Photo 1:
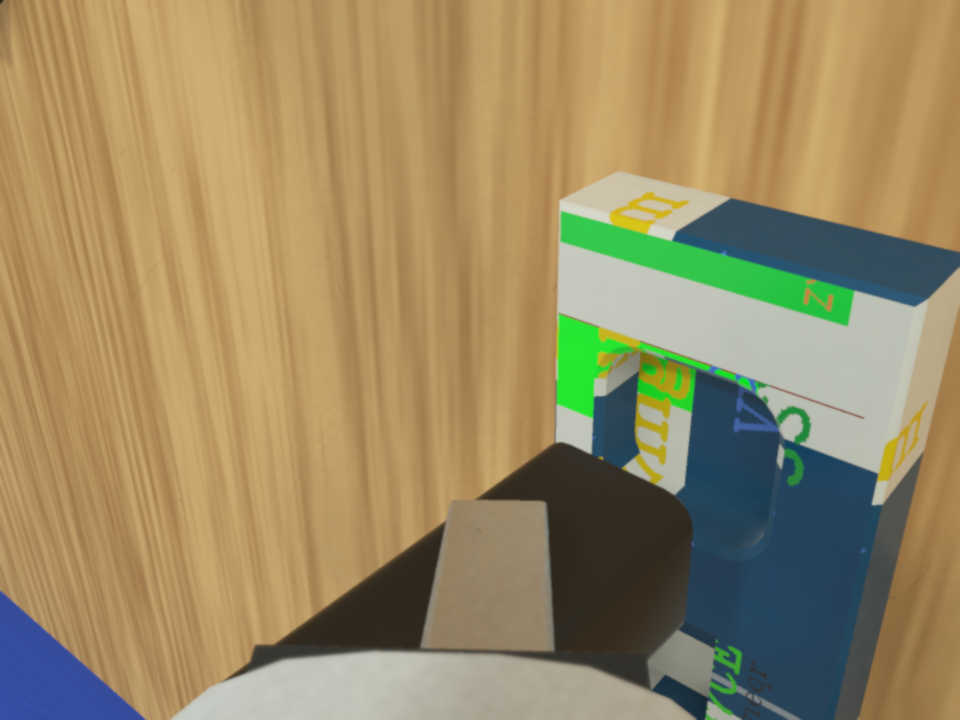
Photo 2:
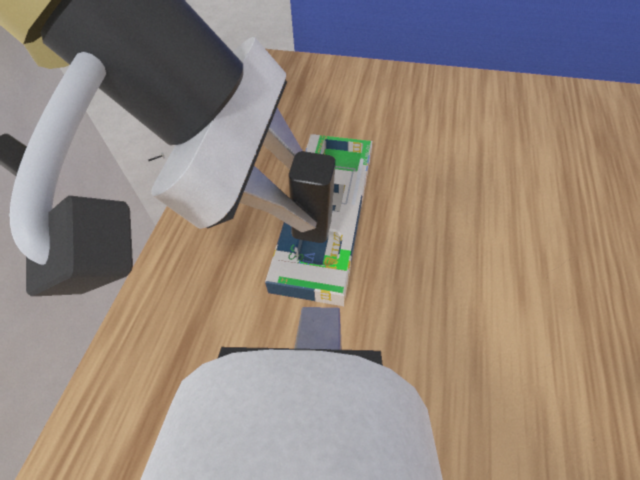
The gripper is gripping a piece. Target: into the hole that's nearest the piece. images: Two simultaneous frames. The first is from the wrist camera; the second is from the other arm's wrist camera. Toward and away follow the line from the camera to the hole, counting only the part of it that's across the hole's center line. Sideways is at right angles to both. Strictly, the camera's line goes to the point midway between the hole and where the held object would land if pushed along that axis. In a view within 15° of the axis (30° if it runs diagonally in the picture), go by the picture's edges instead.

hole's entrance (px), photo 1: (679, 454)
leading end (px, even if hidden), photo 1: (615, 534)
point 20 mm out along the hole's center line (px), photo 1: (617, 510)
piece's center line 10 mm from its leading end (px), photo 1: (576, 568)
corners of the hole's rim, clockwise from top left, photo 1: (603, 342), (781, 405), (756, 568), (596, 494)
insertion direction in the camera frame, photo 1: [0.64, -0.40, 0.66]
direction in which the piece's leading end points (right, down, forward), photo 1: [0.67, -0.40, 0.62]
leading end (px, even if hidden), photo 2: (311, 227)
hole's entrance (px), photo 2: (318, 245)
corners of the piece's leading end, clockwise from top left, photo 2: (299, 211), (331, 216), (325, 243), (291, 237)
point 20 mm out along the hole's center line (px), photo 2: (317, 231)
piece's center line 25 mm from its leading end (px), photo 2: (312, 206)
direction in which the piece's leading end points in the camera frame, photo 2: [-0.01, 0.59, 0.81]
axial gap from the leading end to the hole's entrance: 27.1 mm
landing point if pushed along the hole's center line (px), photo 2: (313, 246)
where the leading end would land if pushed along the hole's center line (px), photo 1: (701, 455)

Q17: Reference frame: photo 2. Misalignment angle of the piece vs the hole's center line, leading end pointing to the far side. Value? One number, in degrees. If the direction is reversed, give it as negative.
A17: -0.7

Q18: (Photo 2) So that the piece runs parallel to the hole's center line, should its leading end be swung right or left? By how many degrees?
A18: 3.0° right

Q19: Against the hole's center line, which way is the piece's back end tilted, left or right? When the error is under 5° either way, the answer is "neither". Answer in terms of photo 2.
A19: neither

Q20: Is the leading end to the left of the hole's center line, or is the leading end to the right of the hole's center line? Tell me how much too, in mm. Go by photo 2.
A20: 4.3 mm left

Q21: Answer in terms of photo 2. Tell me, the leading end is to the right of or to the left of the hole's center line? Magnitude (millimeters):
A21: 4.3 mm left
